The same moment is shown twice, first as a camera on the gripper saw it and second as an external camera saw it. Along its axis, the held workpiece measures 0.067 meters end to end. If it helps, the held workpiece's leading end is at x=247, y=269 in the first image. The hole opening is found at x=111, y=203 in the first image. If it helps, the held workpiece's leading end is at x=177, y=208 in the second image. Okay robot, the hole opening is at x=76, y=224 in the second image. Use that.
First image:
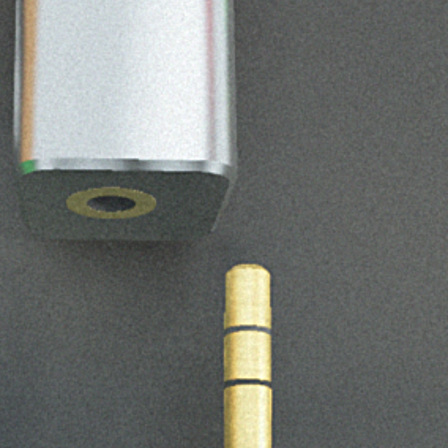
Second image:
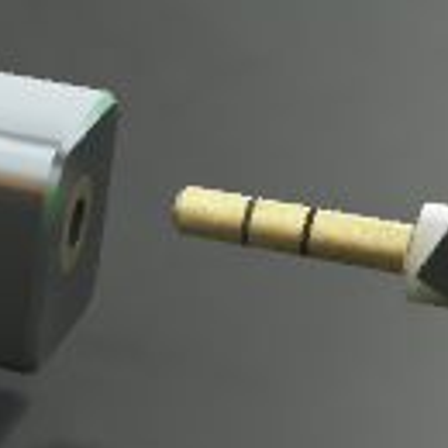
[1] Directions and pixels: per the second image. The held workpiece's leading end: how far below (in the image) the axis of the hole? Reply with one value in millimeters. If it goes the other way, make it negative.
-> -4.6
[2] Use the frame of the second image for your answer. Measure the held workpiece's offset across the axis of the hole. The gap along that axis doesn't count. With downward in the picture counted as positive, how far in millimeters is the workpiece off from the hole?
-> -4.6 mm
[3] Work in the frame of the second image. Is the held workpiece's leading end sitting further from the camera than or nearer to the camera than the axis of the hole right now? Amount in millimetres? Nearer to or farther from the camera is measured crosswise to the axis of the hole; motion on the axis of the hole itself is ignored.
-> further, 19.4 mm
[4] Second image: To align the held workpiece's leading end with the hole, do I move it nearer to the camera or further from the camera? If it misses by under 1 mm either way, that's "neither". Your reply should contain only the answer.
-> nearer
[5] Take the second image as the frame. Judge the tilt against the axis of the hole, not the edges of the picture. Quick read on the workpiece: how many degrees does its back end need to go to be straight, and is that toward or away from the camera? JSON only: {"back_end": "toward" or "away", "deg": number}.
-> {"back_end": "away", "deg": 2.1}
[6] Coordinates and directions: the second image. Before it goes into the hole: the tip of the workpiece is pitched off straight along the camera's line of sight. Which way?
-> Away from the lens
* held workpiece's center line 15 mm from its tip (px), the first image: x=247, y=371
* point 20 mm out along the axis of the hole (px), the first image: x=110, y=343
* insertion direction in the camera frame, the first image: [0.00, -0.98, 0.19]
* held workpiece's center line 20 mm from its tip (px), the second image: x=334, y=237
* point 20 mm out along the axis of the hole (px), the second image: x=236, y=257
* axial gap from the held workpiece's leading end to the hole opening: 8.3 mm
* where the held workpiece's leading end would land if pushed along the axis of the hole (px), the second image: x=114, y=196
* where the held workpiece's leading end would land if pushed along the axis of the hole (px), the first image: x=246, y=213
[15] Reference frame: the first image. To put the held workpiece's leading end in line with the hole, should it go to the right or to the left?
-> left
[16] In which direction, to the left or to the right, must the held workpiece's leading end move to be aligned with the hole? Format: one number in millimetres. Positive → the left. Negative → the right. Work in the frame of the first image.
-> 19.3
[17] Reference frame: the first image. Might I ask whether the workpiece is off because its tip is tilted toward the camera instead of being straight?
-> No
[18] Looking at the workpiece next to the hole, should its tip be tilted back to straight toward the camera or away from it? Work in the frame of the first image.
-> Its tip should be tilted back toward the camera.
